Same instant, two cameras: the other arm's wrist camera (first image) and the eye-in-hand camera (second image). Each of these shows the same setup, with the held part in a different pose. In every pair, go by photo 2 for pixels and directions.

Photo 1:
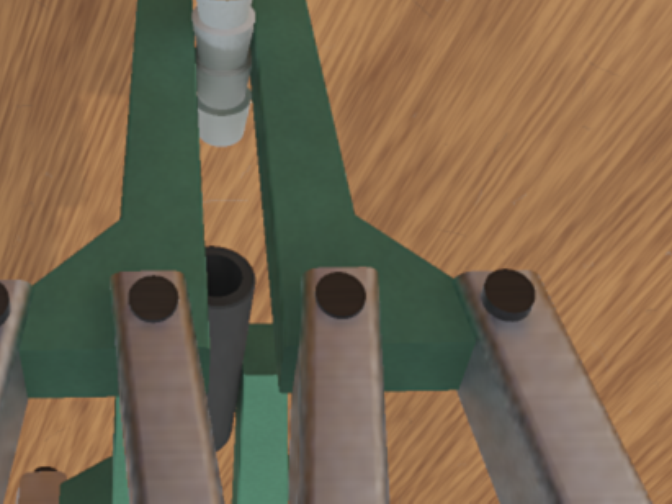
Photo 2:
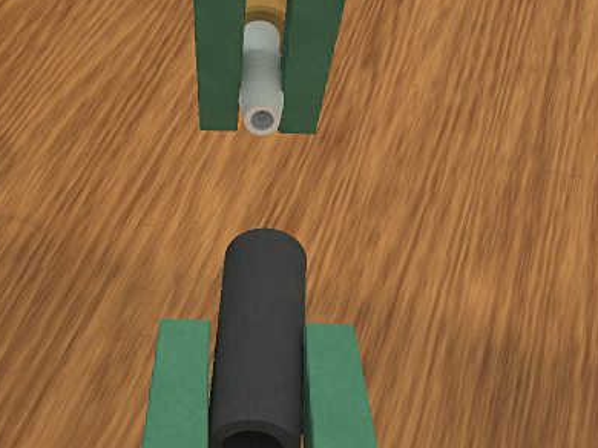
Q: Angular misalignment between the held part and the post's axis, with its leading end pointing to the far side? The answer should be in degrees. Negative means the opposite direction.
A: 1
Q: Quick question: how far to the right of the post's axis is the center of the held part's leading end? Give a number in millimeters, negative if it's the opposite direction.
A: -0.3
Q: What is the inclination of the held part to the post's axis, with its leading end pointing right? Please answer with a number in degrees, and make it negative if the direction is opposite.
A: 4
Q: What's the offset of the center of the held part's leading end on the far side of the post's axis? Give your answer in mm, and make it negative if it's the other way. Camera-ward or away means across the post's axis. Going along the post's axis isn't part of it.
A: 2.5

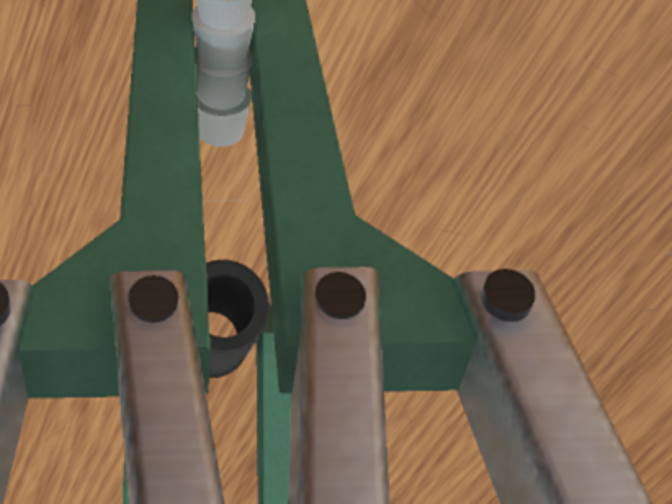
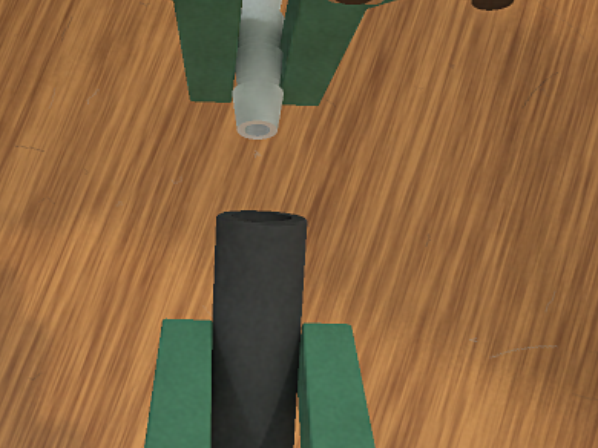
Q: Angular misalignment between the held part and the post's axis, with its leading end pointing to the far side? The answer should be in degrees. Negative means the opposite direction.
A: -31
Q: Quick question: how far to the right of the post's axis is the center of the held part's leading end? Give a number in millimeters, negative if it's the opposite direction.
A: 0.8
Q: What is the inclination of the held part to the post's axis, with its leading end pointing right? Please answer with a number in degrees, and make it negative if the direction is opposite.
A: 2
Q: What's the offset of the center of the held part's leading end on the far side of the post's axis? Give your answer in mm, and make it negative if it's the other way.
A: -11.7

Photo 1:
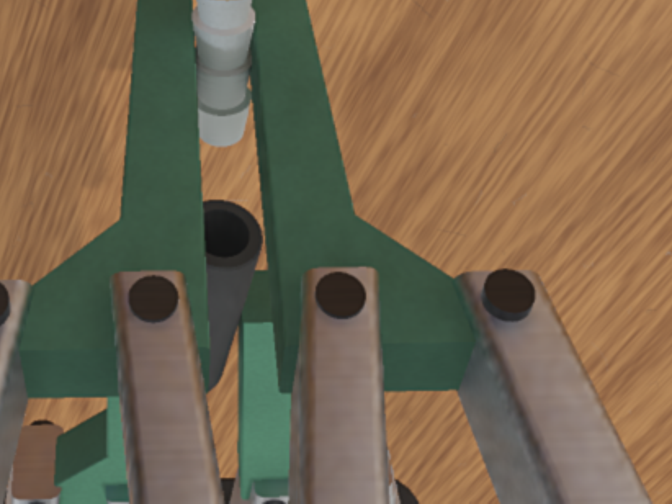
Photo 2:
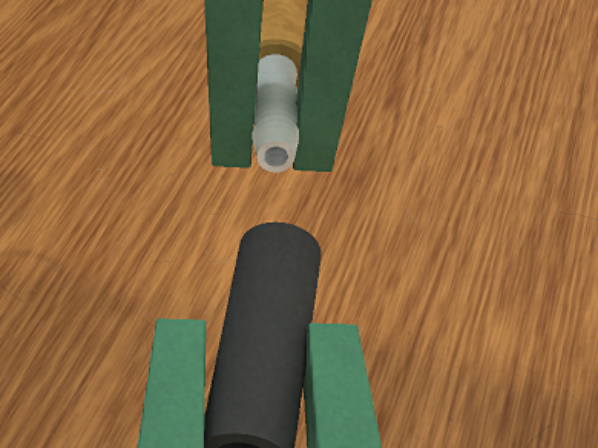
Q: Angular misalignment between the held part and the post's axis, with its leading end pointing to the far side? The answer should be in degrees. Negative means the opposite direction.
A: -8
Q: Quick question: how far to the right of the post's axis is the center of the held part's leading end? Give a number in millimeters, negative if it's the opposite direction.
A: 0.5
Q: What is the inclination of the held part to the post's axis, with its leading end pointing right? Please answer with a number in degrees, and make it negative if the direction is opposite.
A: 8
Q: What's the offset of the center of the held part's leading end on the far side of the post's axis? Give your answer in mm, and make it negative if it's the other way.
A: 1.7

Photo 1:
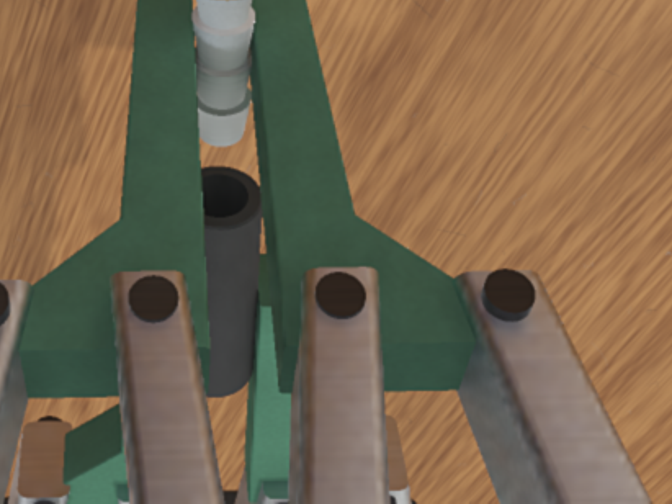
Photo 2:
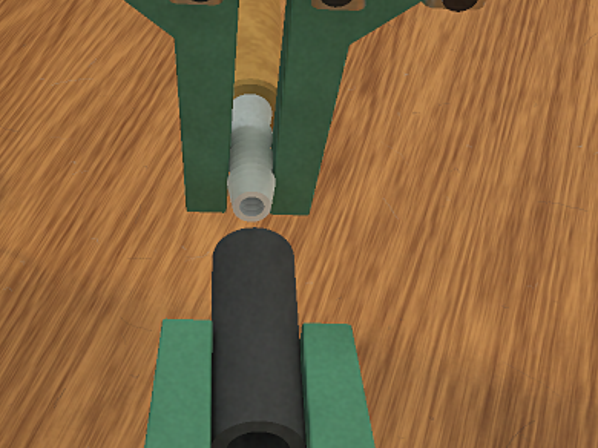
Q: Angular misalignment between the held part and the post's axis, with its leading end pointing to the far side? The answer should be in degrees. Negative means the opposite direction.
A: 0
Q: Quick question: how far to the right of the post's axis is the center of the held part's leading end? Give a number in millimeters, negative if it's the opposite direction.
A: 0.0
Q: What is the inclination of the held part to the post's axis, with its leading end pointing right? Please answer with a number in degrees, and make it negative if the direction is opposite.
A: 0
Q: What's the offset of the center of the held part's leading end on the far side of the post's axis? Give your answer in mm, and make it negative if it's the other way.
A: 0.0

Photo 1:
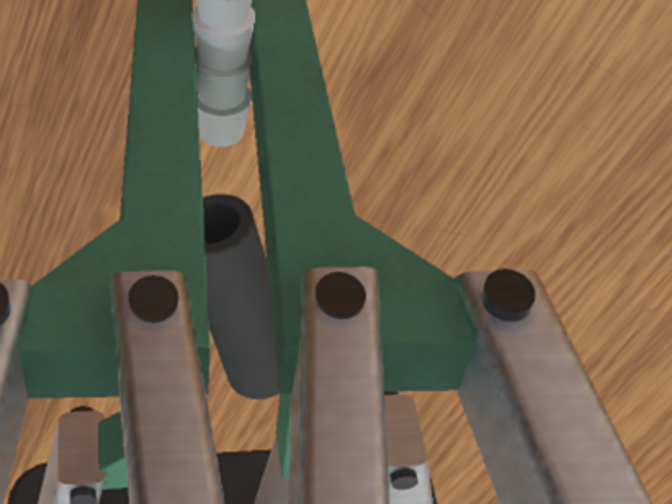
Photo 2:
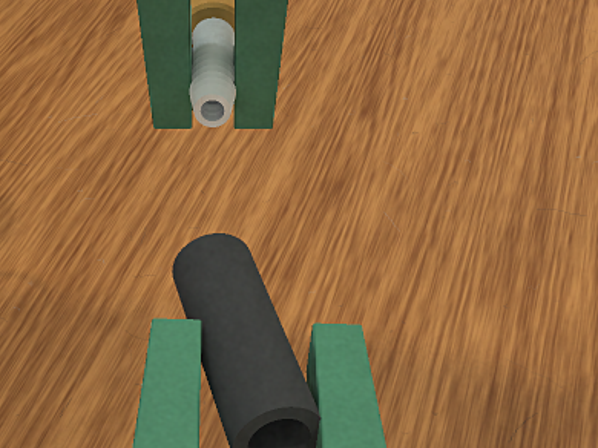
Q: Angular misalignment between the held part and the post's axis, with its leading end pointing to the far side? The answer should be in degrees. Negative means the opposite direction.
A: 0
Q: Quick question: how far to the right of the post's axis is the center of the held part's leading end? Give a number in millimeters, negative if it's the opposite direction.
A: 0.2
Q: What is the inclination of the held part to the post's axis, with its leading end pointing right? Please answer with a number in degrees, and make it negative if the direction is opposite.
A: -14
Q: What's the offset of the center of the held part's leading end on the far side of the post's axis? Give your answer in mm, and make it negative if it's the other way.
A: 9.1

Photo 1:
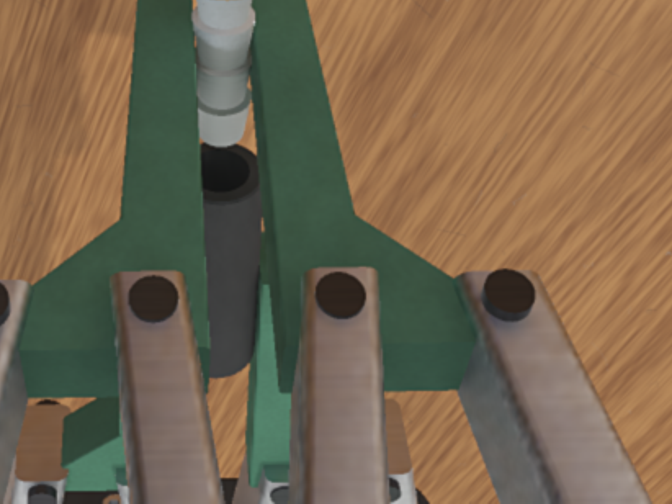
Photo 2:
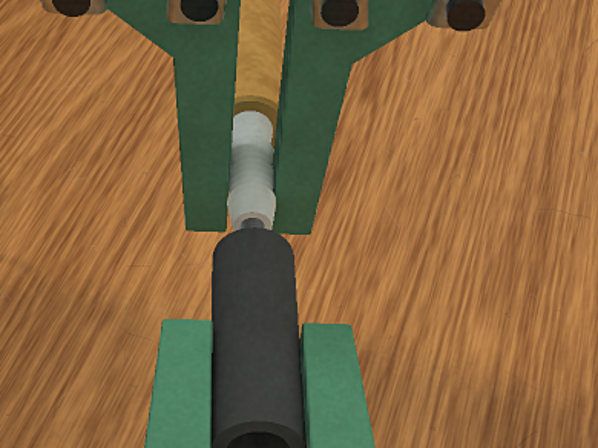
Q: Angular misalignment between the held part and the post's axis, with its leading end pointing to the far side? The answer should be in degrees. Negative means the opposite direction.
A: 0
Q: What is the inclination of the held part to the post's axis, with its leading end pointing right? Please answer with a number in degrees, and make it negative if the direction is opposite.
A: 0
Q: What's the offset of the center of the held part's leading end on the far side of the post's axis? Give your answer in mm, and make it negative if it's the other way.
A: -0.1
